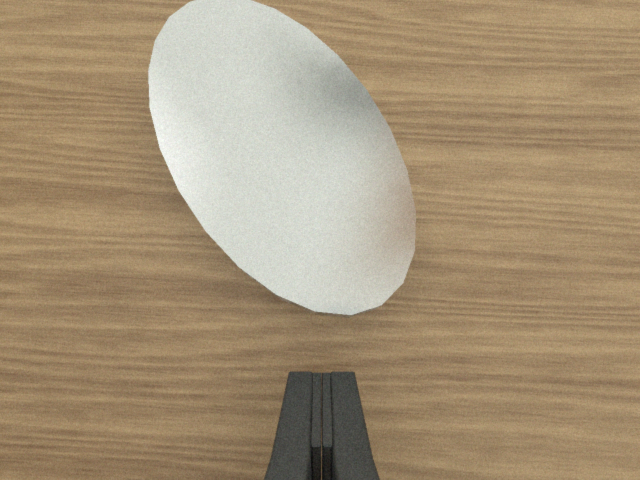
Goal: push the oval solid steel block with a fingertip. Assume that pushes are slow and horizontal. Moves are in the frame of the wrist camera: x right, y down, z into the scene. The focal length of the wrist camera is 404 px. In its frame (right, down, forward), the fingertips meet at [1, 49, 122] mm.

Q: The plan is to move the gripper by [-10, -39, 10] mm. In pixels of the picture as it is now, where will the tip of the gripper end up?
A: [289, 269]

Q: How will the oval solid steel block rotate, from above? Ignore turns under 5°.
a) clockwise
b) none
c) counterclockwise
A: b

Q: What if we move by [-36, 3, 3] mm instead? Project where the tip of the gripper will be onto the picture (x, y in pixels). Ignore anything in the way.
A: [204, 406]

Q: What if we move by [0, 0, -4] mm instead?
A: [321, 407]
